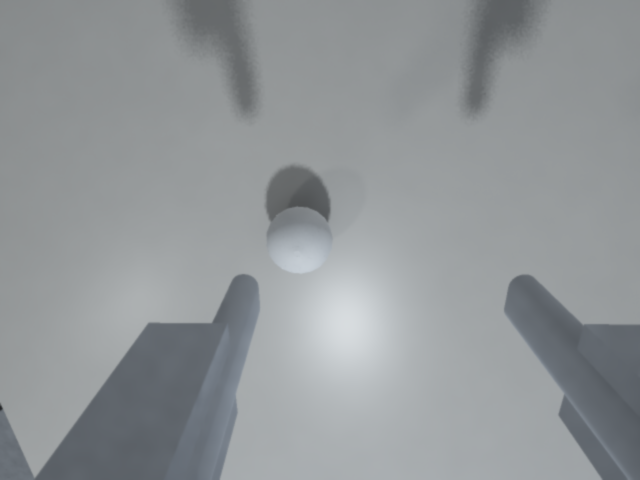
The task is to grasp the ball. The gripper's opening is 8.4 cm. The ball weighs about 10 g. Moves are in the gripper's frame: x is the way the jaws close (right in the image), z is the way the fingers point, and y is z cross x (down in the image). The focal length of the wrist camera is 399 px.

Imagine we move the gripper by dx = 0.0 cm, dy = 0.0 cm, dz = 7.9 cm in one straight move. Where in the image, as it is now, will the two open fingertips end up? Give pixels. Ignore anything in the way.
(283, 220) and (443, 220)

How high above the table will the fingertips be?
-0.5 cm

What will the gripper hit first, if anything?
The ball
